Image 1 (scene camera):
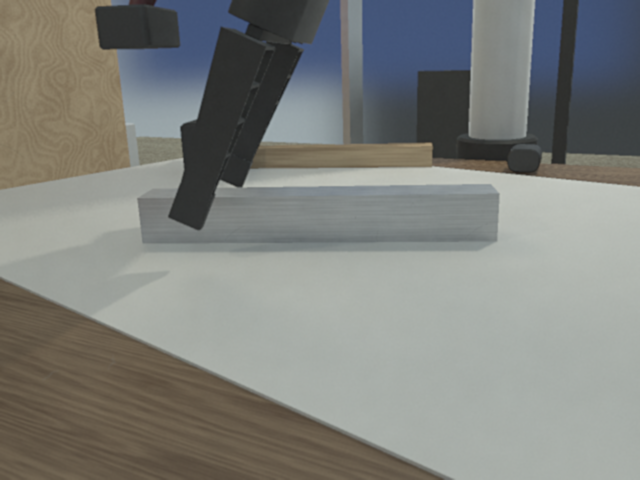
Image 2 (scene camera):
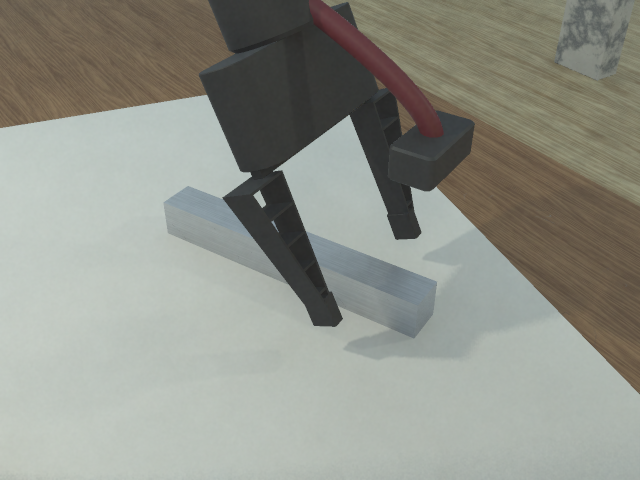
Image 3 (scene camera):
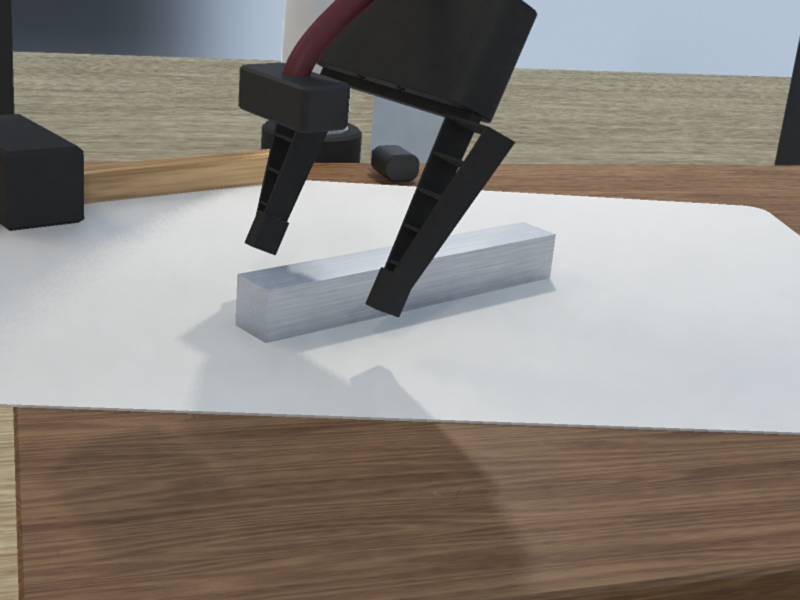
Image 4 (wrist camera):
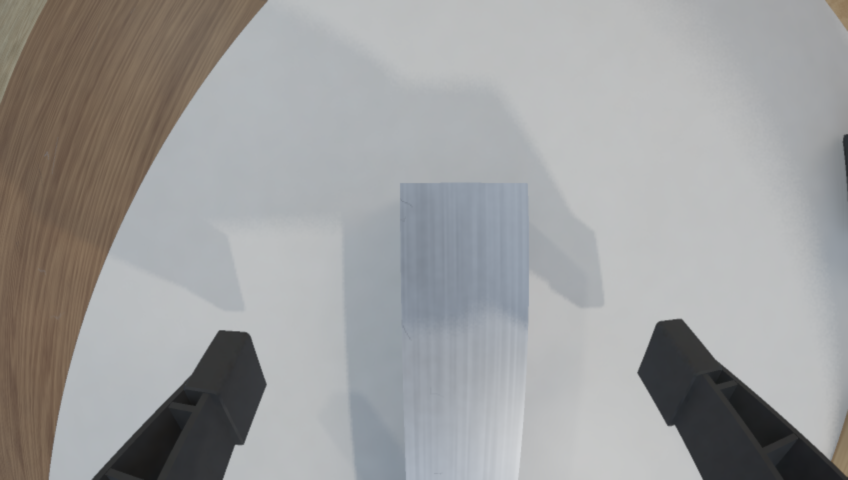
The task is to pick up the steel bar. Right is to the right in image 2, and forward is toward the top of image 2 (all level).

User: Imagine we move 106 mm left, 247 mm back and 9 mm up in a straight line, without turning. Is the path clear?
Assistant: No
